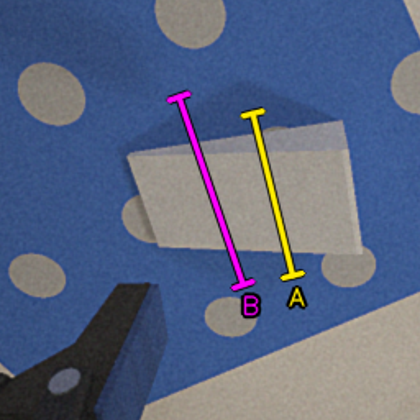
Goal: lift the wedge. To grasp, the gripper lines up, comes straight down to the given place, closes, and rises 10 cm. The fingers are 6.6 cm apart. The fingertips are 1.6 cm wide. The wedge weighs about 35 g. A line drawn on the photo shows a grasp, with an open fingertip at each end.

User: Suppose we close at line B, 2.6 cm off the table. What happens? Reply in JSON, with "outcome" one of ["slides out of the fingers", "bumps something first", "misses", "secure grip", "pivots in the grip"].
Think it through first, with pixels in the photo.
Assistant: Open fingertips: [178, 96] and [243, 284]
Way in: clear.
Between the pads: nothing. They close 1.1 cm short of it.
Answer: {"outcome": "misses"}
